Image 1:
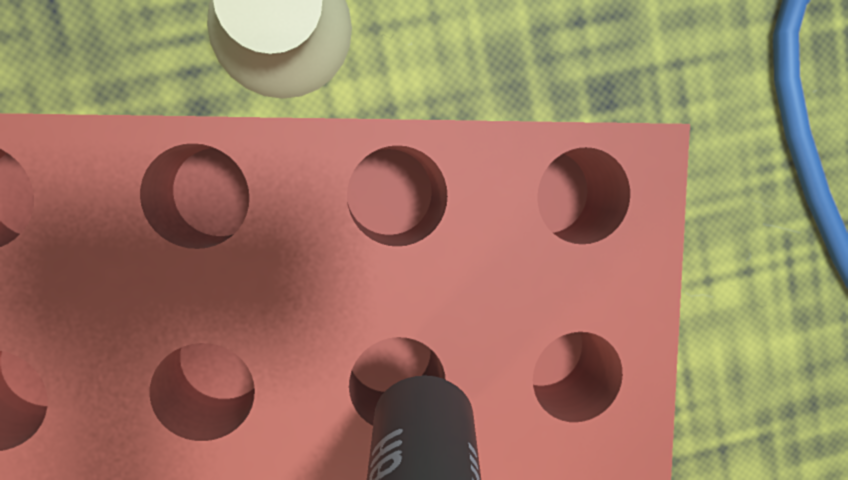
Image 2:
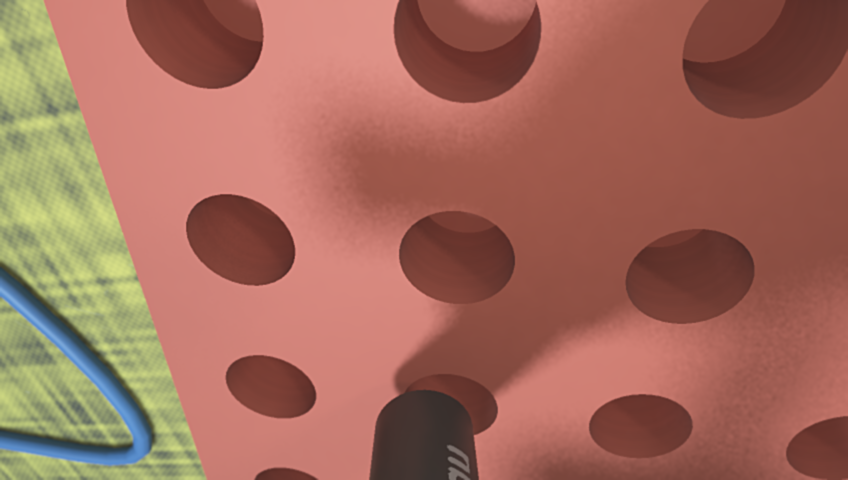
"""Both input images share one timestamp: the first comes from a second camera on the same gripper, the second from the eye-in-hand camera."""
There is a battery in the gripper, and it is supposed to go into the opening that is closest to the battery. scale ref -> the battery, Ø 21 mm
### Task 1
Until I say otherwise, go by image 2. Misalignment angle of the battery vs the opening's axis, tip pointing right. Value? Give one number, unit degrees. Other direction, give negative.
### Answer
-6

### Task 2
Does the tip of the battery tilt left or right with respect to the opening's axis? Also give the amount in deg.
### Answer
Left, 6 degrees

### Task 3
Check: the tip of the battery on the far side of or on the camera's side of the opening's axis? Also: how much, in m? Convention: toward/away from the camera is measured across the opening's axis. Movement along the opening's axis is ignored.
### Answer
Camera's side, 0.0034 m

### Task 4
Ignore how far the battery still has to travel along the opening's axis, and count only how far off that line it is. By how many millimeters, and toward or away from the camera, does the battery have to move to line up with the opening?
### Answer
3.4 mm away from the camera.

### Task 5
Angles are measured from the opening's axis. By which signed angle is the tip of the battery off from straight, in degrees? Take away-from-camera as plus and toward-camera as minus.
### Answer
+15°

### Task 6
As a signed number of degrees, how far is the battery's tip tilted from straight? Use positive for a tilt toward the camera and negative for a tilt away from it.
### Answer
-15°
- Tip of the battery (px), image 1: (423, 416)
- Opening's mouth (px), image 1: (397, 384)
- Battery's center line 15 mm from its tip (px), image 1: (423, 466)
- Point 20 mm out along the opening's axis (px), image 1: (406, 420)
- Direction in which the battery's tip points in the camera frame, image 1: [0.00, -0.36, 0.93]
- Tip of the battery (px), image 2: (424, 430)
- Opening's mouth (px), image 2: (449, 407)
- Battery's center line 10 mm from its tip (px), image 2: (424, 462)
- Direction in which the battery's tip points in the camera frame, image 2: [0.00, -0.36, 0.93]
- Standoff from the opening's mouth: 0.0098 m
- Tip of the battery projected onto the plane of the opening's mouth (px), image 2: (429, 394)
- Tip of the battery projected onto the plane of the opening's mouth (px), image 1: (418, 399)

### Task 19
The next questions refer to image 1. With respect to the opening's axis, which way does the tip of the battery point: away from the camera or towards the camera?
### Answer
Towards

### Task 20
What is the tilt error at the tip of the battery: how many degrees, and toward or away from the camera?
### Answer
12° toward the camera

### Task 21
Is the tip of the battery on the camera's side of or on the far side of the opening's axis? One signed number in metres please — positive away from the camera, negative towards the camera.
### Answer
0.0048

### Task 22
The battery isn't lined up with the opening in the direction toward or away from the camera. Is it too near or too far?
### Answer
Too far
